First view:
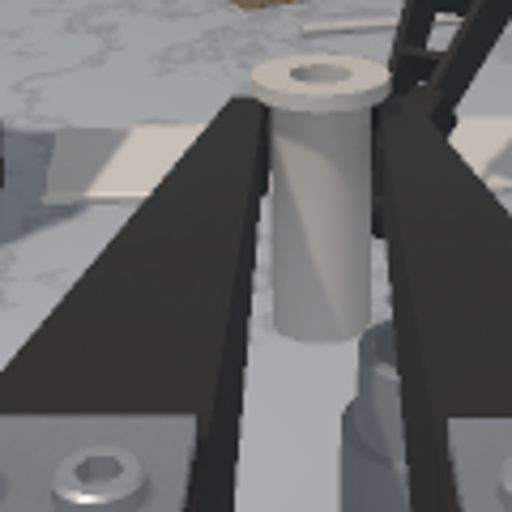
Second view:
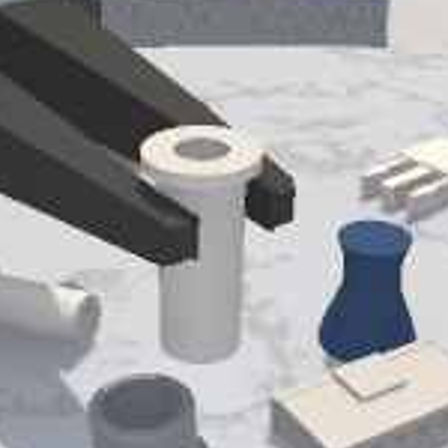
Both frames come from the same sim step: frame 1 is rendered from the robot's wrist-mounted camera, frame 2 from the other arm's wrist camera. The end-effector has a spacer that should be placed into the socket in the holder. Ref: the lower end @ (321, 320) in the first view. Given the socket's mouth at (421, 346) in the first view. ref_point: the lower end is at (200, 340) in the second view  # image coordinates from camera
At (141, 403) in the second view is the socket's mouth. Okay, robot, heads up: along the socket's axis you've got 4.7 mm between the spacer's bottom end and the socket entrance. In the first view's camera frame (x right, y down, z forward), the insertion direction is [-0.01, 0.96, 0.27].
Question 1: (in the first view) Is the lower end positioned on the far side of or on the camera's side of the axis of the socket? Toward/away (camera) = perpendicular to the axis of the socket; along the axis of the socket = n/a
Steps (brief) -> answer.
The first view: lower end at (321, 320), socket at (421, 346)
The second view: lower end at (200, 340), socket at (141, 403)
Let g be the gap along the axis, d the offset away from the first view's camera, and s the offset to the right in the first view
s ≈ -12.6 mm
In the first view it looks 2.4 mm out along the axis: 0.86 g + 0.51 d + 0.02 s = 2.4
In the second view it looks 8.8 mm out along the axis: 0.79 g - 0.55 d - 0.28 s = 8.8
Solving: g = 4.7 mm, d = -2.8 mm
So: Camera's side
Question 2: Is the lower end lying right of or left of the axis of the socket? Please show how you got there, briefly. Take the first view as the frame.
Lower end at (321, 320), socket at (421, 346)
Gap along the axis ≈ 4.7 mm
Pushed straight in, it lands at (321, 354)
Its miss has a component of 100.2 px left
Scale that way ≈ 7.99 px/mm
Offset = 100.2 / 7.99 = 12.5 mm
So: Left
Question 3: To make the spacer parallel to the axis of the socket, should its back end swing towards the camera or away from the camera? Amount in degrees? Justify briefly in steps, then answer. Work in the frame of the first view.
If it were straight, the spacer would be seen about 60° from end-on
It's seen about 63° from end-on
Its back end leans 63 - 60 = 3° away from the camera, so its lower end points towards the camera
So: 3 deg towards
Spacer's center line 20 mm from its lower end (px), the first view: (321, 168)
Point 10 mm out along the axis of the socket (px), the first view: (424, 275)
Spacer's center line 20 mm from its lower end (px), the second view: (201, 225)
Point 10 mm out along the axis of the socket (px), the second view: (136, 348)
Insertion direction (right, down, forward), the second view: [0.05, 0.79, 0.61]
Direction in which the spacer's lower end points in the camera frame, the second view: [0.01, 0.77, 0.63]
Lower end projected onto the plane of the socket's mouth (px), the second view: (201, 365)
